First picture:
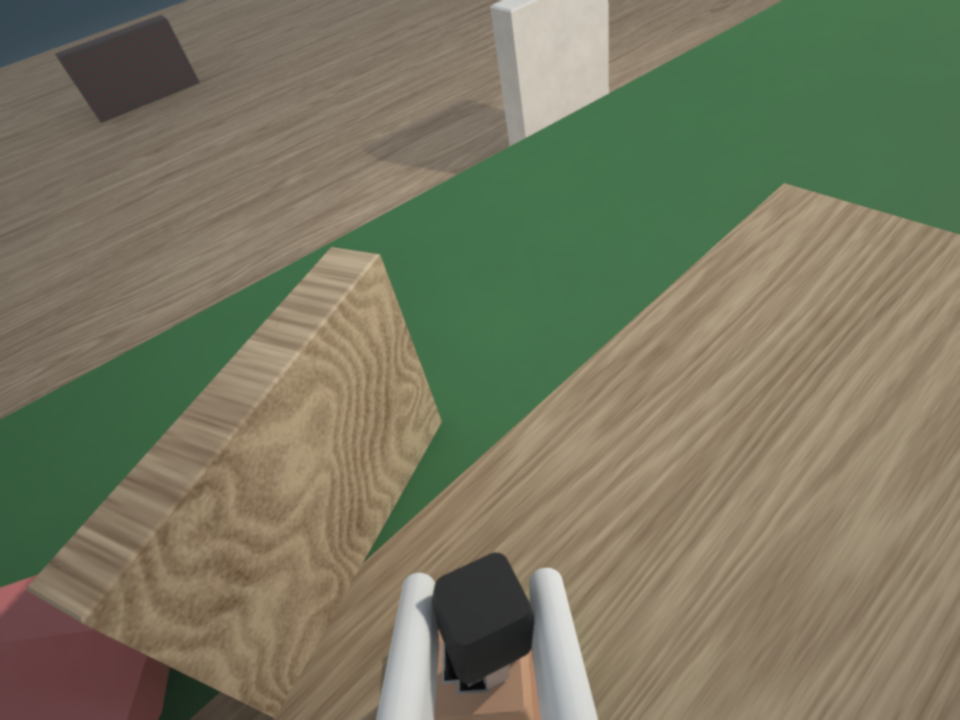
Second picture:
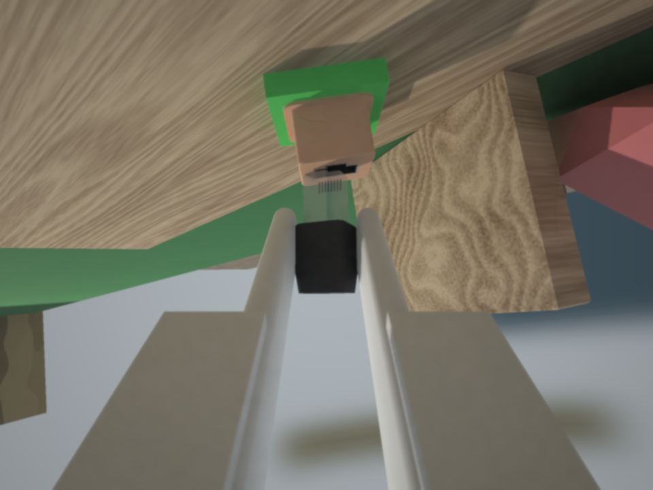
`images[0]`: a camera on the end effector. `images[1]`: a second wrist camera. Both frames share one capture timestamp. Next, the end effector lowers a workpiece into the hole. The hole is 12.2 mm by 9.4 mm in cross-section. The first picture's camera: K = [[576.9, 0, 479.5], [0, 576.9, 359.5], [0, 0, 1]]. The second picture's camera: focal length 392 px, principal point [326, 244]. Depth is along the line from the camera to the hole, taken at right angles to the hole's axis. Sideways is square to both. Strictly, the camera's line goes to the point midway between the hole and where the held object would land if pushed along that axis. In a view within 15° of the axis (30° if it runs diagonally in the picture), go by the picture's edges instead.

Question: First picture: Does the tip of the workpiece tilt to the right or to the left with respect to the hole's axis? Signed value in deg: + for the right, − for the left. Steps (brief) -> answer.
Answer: Tip at [487, 658]
30 mm back along its center line: [482, 606]
If it were straight, that would be at [459, 608]
The difference has a component of 20.5 px to the right
At about 5.9 px/mm, that's 20.5 / 5.9 = 3.5 mm
Its tail end leans asin(3.5 / 30) = 7° that way, so its tip points to the left
Final answer: -7

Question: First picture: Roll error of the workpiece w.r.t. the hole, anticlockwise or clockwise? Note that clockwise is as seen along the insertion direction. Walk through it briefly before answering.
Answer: Across its tip, its midline runs from [462, 670] to [511, 645]
Matched to the hole, that would run from [459, 659] to [514, 656]
So it's rolled about 23° anticlockwise
Final answer: anticlockwise

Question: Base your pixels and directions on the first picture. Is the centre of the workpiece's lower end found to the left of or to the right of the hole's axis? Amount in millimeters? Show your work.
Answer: Tip at [487, 658], hole at [472, 660]
Gap along the axis ≈ 0.9 mm
Pushed straight in, it lands at [487, 659]
Its miss has a component of 14.0 px to the right
Scale that way ≈ 4.86 px/mm
Offset = 14.0 / 4.86 = 2.9 mm
Final answer: 2.9 mm right

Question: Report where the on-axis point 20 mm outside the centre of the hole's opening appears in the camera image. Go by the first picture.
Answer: [453, 630]

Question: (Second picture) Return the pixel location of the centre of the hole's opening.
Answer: [336, 171]

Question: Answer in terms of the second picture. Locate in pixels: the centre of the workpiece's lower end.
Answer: [325, 175]

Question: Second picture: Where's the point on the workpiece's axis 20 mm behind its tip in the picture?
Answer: [326, 242]

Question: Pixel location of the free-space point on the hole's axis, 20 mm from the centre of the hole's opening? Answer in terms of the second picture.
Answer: [346, 236]

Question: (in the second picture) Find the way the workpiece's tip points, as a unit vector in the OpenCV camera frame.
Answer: [-0.01, -0.99, 0.15]

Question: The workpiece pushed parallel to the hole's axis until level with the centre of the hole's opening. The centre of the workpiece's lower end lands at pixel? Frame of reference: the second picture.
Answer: [325, 172]

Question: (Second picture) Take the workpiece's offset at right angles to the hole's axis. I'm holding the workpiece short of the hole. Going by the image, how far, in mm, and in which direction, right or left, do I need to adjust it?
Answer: 3.4 mm, right

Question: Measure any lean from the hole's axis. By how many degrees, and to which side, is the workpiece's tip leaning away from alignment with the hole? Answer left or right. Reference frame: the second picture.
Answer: 8 degrees, right
